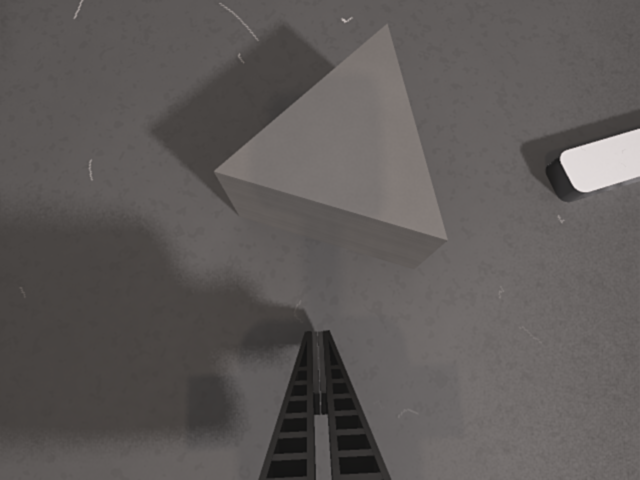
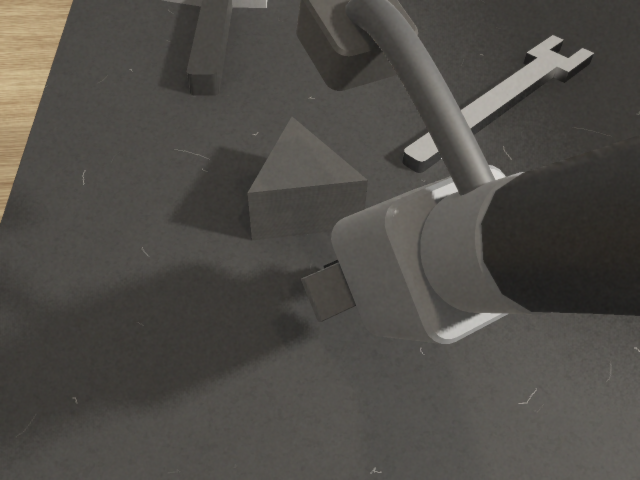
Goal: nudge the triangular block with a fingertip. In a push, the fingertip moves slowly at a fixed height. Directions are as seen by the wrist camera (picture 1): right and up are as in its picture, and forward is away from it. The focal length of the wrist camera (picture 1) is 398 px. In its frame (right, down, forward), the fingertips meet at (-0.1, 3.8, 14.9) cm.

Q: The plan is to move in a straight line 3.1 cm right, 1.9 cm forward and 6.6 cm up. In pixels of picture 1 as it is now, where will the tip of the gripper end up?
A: (392, 173)

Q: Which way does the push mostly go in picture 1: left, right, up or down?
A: up

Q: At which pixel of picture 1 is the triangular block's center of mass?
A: (345, 168)

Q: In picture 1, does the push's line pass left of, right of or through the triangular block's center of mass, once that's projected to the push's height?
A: Right of it

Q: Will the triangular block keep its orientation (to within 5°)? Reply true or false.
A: false

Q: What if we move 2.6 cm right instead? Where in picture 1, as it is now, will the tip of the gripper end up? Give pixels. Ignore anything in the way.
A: (387, 341)

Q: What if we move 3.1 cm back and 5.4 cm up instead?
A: (317, 185)

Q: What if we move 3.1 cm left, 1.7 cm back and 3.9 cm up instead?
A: (223, 236)

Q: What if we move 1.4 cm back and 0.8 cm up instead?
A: (317, 328)
